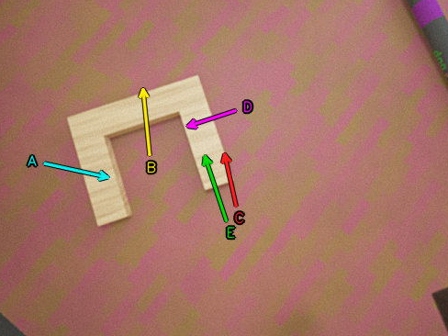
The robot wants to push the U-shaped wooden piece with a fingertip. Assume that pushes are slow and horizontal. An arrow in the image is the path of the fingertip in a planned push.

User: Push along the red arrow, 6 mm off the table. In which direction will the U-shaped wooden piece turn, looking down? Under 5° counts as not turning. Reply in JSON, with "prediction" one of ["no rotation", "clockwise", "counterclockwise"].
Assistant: {"prediction": "counterclockwise"}
